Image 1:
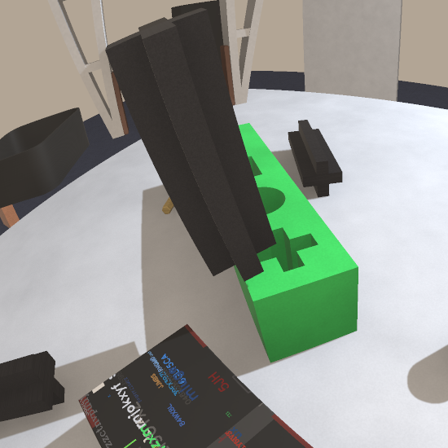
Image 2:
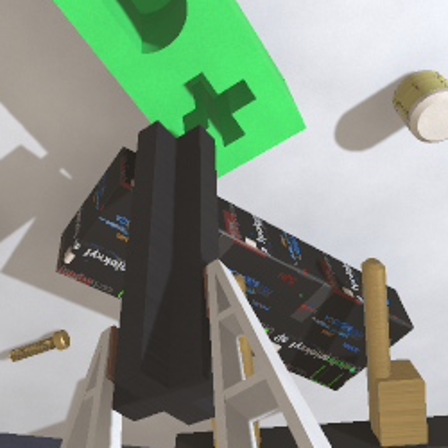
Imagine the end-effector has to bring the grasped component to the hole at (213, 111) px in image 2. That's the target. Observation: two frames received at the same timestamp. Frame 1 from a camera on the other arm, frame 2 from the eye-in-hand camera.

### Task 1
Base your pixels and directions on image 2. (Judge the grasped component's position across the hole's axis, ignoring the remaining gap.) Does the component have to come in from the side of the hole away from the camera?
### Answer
Yes
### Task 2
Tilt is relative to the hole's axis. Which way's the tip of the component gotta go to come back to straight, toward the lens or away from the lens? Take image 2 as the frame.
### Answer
Away
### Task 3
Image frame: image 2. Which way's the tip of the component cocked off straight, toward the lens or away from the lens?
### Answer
Toward
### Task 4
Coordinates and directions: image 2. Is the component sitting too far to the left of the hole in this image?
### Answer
Yes
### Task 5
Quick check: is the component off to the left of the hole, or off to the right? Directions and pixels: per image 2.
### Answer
It's off to the left.
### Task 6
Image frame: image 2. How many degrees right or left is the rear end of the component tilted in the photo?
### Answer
6° left.
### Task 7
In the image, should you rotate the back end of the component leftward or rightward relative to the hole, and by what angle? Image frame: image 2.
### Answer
Rightward, 6°
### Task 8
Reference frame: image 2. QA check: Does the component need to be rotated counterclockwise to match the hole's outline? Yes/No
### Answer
No
